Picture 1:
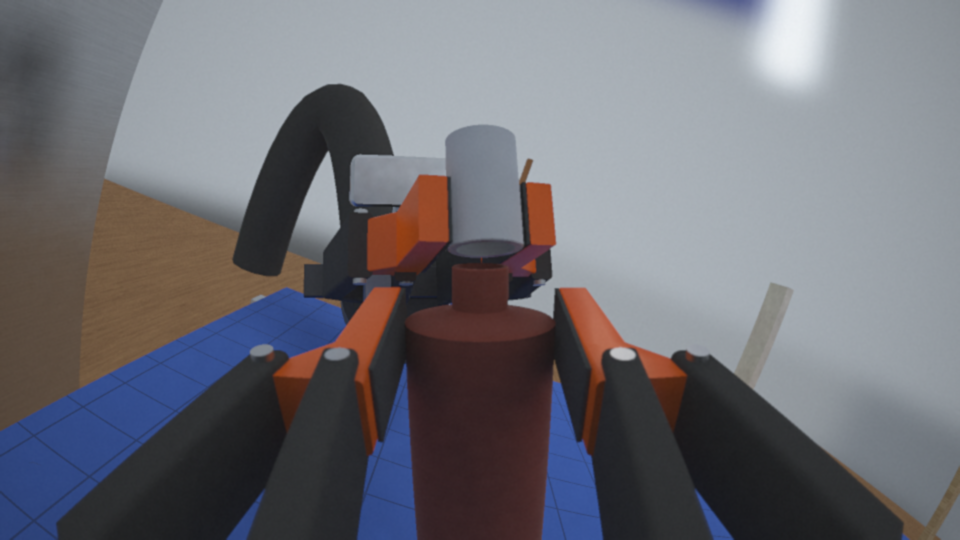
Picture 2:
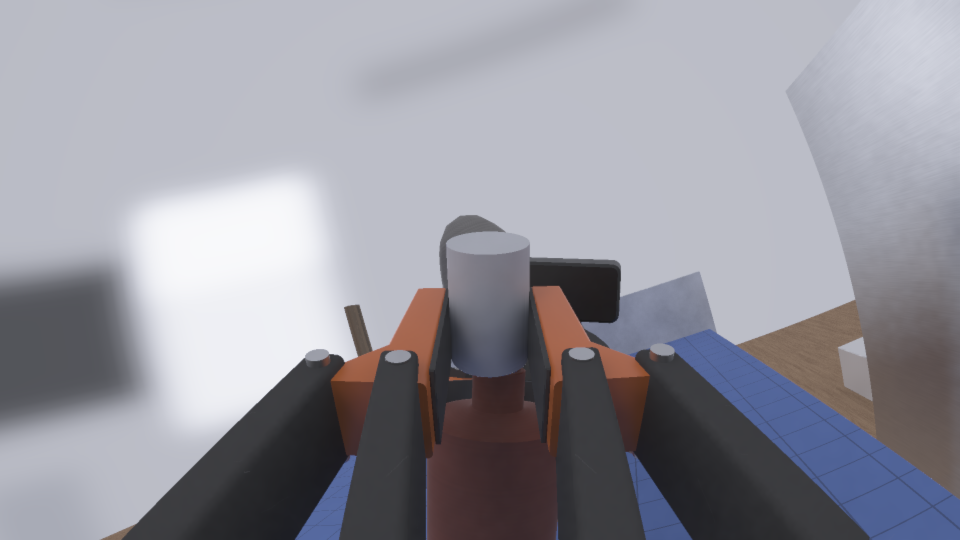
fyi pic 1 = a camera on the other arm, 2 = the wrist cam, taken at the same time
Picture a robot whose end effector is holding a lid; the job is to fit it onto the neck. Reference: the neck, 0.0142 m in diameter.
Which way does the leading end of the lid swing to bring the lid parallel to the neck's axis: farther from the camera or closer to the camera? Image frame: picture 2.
Closer
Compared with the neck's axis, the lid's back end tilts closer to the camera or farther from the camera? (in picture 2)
Closer
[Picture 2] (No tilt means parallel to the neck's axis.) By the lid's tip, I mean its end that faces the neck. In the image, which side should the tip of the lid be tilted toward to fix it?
Left
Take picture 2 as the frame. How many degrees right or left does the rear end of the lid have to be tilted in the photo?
2° right.
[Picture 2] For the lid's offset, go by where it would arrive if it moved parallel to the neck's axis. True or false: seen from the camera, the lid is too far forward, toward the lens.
True
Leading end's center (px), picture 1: [485, 249]
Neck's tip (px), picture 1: [480, 266]
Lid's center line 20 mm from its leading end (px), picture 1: [482, 177]
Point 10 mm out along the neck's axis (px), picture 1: [480, 226]
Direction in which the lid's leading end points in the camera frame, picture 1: [0.04, 0.98, -0.19]
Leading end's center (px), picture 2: [489, 357]
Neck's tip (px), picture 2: [499, 368]
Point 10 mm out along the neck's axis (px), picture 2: [500, 332]
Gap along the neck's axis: 3.8 mm
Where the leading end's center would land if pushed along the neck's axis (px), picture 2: [489, 371]
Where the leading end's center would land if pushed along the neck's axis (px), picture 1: [485, 263]
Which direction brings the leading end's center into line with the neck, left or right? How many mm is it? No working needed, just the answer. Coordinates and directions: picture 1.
1.4 mm left
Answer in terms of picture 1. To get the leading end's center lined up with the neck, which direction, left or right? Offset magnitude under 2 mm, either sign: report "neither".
neither
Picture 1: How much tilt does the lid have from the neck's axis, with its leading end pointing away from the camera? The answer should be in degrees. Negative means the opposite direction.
-19
